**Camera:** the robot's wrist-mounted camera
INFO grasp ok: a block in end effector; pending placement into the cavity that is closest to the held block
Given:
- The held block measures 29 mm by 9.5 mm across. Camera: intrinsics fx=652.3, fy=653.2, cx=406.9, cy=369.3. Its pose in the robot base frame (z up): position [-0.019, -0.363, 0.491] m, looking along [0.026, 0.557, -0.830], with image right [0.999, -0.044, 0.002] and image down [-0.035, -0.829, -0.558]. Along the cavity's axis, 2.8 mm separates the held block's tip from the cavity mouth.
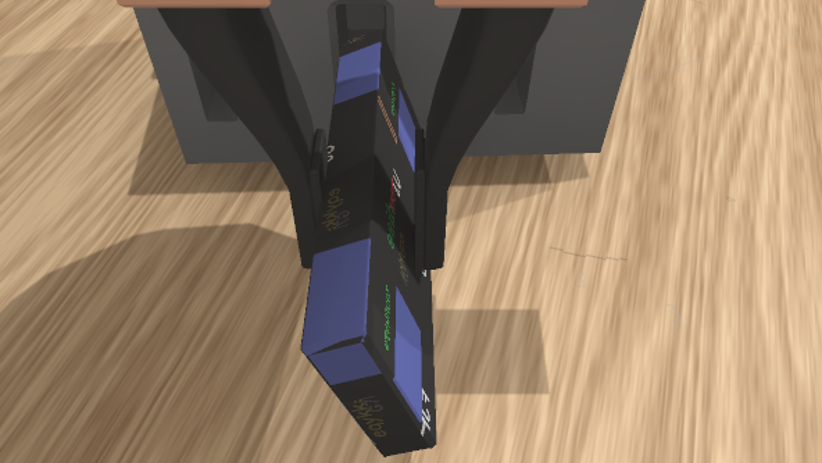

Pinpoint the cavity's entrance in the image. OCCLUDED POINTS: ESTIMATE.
[364, 76]
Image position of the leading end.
[386, 96]
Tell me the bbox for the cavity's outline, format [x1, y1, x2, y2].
[334, 7, 389, 134]
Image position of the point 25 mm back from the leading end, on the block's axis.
[384, 161]
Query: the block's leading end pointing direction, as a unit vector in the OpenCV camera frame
[0.00, -0.78, 0.62]
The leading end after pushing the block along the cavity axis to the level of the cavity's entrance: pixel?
[386, 88]
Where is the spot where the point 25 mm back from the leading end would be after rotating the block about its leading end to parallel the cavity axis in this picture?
[389, 169]
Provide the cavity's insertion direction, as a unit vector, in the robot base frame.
[0.00, 1.00, 0.00]
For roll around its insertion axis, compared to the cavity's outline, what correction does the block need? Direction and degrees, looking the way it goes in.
Clockwise 20°
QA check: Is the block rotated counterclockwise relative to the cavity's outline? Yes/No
Yes
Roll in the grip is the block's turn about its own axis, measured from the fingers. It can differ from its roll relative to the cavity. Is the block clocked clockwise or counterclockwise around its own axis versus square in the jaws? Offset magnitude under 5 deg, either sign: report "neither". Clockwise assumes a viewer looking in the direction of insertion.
counterclockwise
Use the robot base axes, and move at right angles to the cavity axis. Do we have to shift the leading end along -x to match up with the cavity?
yes
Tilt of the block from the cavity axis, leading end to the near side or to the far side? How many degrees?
4 deg to the far side
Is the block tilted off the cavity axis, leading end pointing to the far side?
yes
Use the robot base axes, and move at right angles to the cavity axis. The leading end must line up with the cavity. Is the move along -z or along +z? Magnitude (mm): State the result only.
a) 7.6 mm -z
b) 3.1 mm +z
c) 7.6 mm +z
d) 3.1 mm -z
b
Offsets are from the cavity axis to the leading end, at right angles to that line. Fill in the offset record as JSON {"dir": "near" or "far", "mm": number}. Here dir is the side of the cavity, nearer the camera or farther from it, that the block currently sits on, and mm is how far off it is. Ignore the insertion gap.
{"dir": "far", "mm": 3.0}
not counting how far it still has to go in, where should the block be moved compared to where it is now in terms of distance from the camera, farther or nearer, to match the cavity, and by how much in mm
nearer, 3.0 mm
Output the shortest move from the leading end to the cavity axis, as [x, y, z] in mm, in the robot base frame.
[-4.8, 0.0, 3.1]
